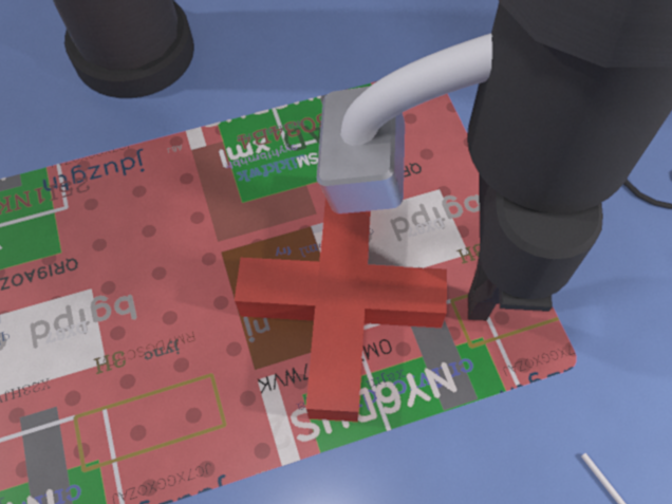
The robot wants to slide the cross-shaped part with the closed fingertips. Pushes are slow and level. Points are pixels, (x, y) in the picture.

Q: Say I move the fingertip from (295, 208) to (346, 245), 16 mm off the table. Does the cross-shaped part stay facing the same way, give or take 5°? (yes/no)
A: no
